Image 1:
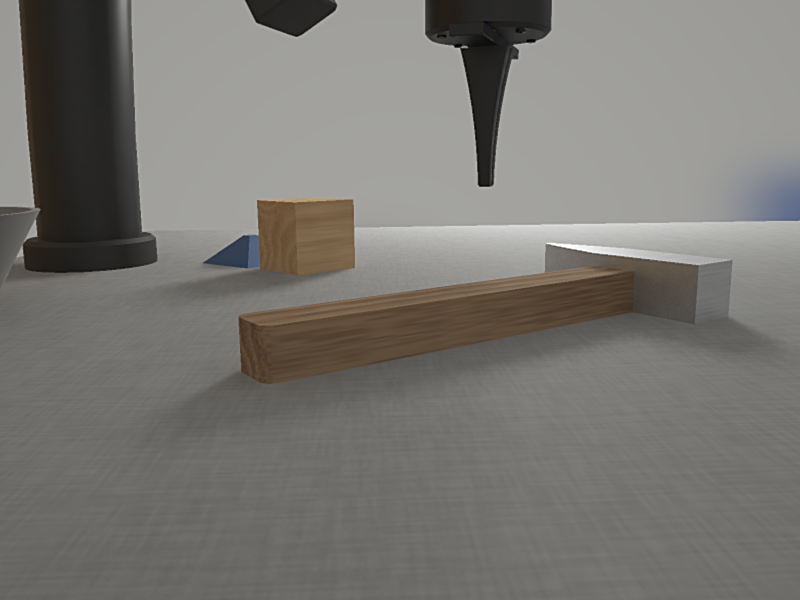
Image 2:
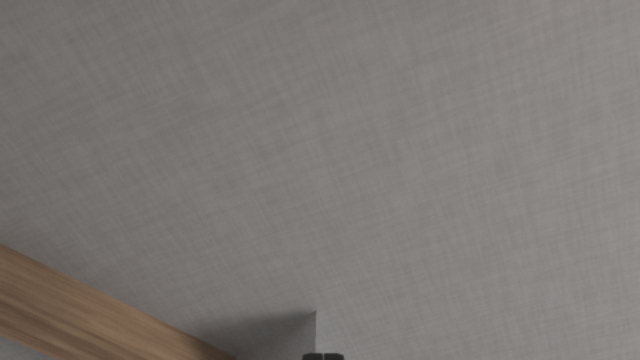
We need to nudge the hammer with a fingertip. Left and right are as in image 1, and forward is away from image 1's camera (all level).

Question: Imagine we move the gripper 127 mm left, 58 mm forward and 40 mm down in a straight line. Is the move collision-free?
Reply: No
